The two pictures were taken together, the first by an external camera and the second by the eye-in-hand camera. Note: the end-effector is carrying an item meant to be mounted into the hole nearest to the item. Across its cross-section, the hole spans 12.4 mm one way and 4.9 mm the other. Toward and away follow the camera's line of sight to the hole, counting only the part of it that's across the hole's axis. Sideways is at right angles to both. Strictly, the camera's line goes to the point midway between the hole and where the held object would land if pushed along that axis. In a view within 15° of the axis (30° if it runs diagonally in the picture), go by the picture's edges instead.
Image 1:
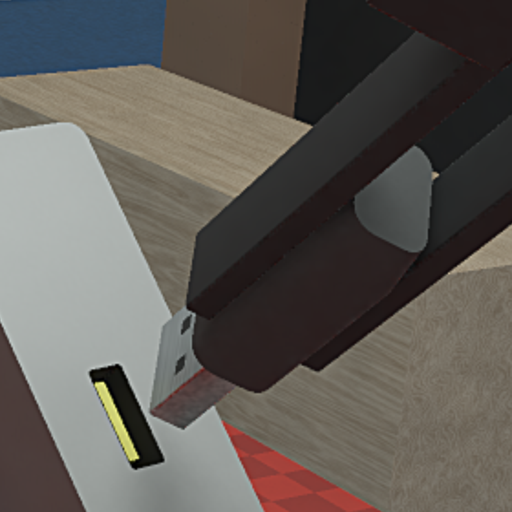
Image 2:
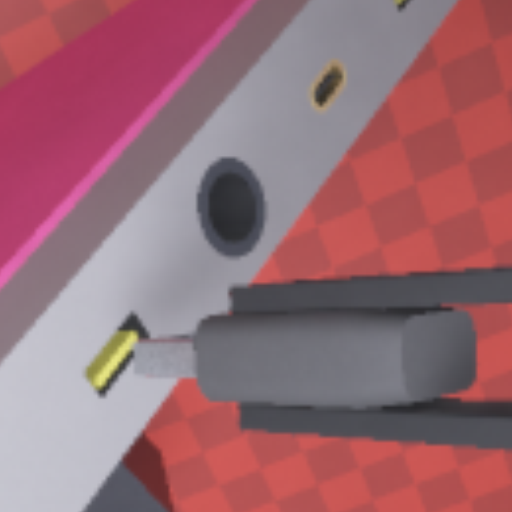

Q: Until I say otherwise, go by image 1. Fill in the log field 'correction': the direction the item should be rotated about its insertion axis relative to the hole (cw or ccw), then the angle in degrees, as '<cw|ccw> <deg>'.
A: ccw 37
